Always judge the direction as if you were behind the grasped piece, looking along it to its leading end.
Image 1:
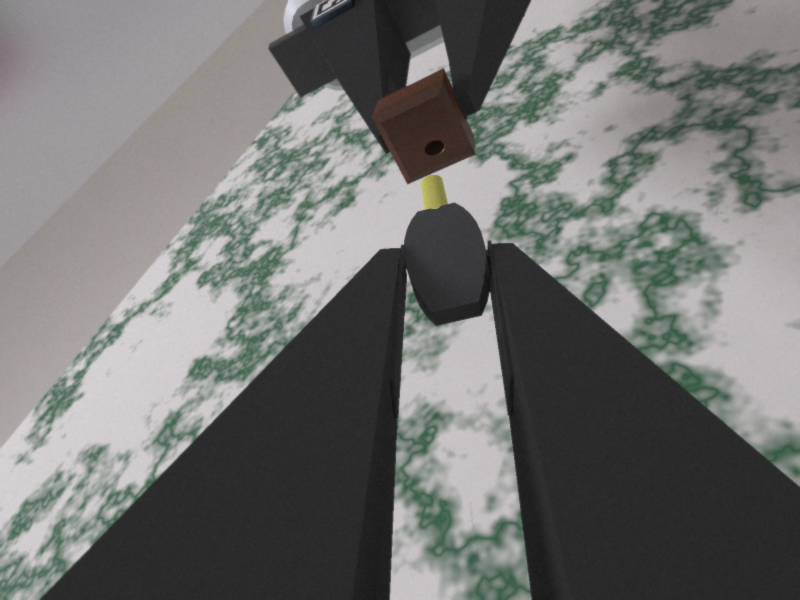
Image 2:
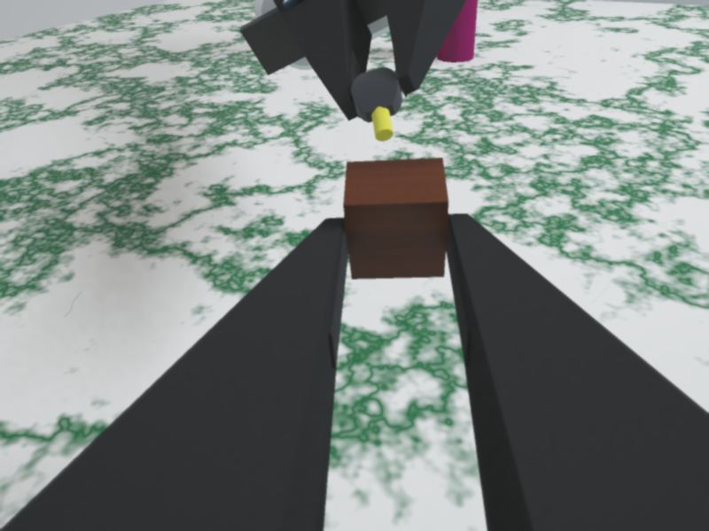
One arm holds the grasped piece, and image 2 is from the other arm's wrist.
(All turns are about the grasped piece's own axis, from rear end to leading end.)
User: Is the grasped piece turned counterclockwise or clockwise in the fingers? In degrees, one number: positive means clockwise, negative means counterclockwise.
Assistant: -10
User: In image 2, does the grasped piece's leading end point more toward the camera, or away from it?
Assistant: Toward
